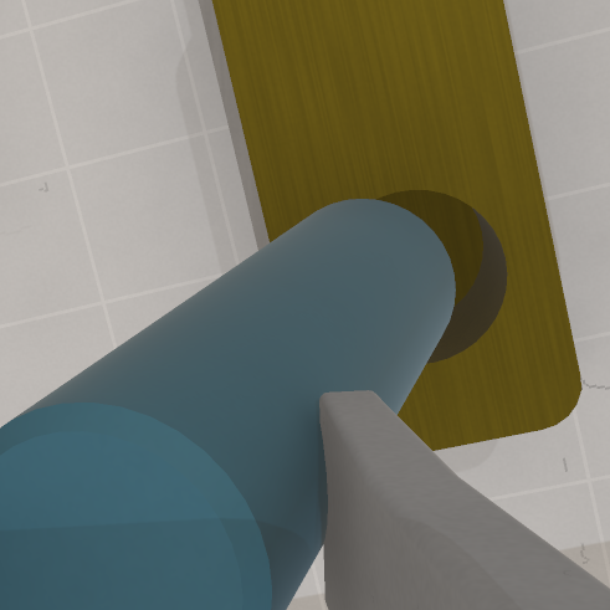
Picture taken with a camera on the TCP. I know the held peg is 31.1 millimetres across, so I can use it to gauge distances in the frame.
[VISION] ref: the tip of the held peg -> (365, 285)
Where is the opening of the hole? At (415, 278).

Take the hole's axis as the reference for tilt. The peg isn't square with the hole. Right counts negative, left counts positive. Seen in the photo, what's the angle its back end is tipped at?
13°
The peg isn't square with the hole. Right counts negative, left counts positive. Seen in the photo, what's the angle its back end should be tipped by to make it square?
-13°
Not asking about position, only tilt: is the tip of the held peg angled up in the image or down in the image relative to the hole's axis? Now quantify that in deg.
up, 1 degree
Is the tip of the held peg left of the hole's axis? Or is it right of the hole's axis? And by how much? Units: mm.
left, 8.9 mm
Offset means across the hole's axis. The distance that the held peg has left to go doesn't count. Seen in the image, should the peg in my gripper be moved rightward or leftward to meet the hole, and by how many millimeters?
Rightward, 8.9 mm
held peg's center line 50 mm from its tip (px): (301, 354)
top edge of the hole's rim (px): (419, 189)
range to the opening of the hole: 25.0 cm
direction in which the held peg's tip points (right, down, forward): [0.38, -0.20, 0.90]
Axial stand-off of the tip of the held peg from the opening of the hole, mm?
Hard to tell when looking along the axis: probably 0 to 12 mm. A look from the side would settle it.
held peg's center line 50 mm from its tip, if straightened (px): (381, 351)
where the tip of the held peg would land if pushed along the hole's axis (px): (363, 279)
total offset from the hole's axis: 8.9 mm
